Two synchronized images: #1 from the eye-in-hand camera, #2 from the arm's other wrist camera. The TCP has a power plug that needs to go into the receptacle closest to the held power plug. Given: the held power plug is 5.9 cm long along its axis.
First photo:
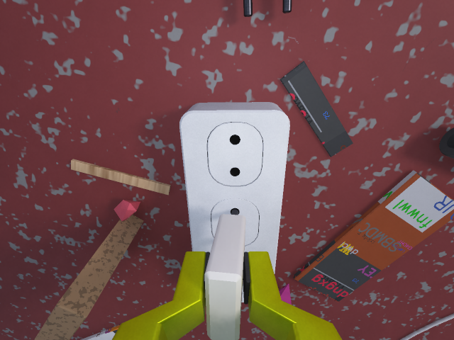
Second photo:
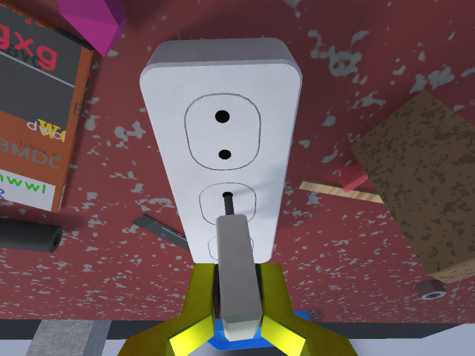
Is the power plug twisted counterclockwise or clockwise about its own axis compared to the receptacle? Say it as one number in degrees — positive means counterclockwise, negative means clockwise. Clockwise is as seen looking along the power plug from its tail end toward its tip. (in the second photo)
-1

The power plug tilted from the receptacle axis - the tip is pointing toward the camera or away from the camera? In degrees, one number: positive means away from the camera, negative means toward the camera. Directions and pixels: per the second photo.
-3

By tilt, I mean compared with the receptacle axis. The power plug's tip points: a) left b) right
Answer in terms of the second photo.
a

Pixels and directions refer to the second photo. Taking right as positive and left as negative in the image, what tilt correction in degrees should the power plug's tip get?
4°
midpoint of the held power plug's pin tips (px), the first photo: (234, 224)
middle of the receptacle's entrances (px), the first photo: (234, 224)
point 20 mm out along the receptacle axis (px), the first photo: (234, 247)
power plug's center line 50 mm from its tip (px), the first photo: (225, 293)
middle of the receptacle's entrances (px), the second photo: (228, 206)
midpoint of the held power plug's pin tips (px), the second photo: (228, 207)
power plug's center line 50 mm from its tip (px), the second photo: (239, 307)
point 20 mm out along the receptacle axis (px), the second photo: (228, 238)
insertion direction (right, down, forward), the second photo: [-0.04, -0.70, 0.71]
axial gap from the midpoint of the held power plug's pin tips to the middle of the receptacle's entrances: 0.8 mm
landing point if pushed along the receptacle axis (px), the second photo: (228, 206)
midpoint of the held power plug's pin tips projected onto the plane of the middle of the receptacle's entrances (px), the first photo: (234, 223)

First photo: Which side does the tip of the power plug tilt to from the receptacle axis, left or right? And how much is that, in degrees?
right, 4°

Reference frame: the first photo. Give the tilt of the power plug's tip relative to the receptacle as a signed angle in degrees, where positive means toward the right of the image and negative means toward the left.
+4°
